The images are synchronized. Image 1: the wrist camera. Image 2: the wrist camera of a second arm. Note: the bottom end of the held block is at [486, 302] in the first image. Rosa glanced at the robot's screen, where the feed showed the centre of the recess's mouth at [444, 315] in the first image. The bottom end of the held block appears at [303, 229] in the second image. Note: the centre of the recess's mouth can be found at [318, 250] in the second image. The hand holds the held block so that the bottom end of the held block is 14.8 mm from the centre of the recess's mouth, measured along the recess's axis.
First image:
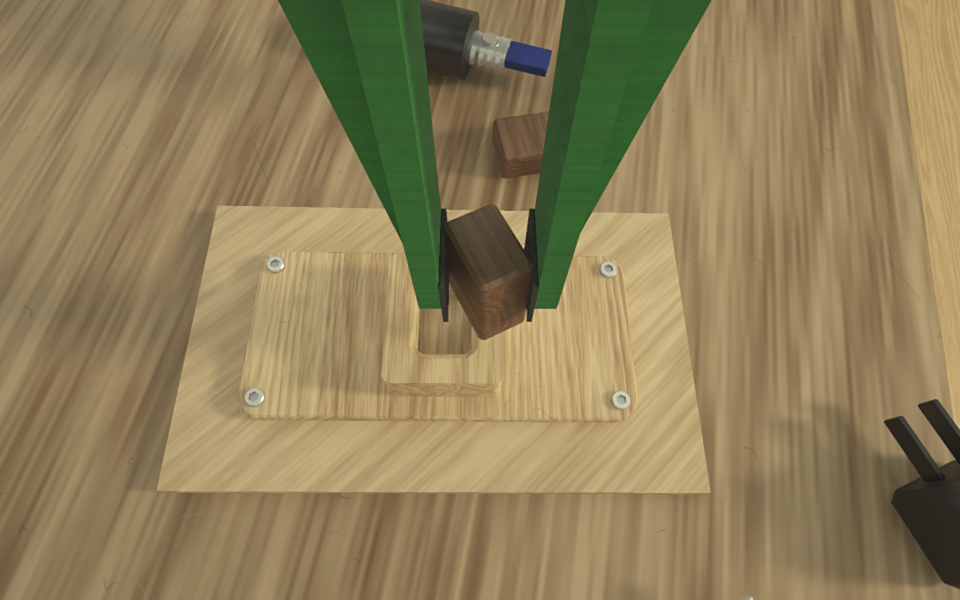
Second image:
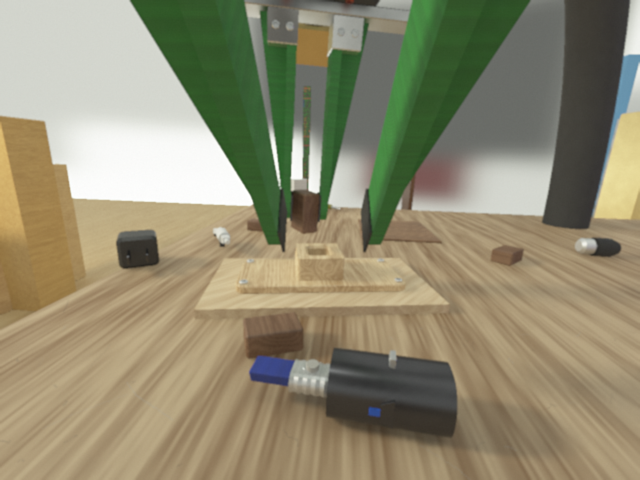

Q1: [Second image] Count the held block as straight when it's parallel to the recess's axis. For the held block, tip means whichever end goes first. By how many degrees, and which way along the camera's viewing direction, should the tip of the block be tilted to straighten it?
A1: 4° toward the camera
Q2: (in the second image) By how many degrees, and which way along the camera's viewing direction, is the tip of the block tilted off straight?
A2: 4° away from the camera
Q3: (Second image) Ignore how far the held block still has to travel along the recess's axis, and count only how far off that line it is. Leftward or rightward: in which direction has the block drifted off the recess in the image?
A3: Leftward
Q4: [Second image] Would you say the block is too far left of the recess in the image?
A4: Yes
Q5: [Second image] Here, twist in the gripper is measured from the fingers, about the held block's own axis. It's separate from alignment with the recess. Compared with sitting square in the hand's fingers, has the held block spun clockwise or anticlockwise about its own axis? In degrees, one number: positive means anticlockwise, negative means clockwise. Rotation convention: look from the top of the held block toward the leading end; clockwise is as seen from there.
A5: +27
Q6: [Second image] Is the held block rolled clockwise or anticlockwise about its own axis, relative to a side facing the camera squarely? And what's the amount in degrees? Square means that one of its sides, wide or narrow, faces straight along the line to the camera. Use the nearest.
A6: 31 deg anticlockwise
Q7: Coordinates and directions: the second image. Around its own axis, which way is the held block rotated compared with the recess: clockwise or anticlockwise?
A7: anticlockwise
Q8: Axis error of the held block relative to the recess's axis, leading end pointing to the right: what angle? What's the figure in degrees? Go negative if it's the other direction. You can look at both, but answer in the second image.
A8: -2
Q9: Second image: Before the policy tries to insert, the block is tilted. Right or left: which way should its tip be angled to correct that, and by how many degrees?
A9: Right, 2 degrees
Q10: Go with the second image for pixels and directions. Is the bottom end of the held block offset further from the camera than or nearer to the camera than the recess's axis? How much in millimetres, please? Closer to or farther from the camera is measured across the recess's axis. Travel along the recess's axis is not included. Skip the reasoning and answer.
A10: 1.1 mm further
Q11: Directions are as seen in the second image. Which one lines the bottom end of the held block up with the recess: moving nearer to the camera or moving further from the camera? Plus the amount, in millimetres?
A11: 1.1 mm nearer
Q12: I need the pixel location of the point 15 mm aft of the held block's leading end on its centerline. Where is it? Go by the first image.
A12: [487, 273]
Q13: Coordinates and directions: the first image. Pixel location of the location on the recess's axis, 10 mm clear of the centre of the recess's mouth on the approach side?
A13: [443, 301]
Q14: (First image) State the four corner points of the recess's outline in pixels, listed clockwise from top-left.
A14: [417, 279], [472, 280], [471, 352], [414, 352]
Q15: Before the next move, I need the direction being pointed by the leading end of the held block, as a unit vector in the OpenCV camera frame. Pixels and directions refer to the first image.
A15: [0.00, 0.45, 0.89]
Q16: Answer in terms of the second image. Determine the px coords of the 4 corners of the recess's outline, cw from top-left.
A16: [307, 246], [327, 246], [331, 254], [309, 254]
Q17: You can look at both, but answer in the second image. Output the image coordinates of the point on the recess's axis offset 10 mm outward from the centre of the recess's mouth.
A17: [319, 237]
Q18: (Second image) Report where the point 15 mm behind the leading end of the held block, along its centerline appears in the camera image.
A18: [304, 209]
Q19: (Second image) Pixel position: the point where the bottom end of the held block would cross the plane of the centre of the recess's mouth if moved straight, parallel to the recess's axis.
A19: [303, 249]
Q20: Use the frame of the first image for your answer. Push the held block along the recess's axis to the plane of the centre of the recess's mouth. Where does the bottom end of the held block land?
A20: [484, 322]
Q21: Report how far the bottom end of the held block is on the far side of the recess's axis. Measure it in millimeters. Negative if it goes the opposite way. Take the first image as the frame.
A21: -2.0
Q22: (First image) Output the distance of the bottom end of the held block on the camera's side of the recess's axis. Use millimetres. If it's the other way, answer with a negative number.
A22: +2.0
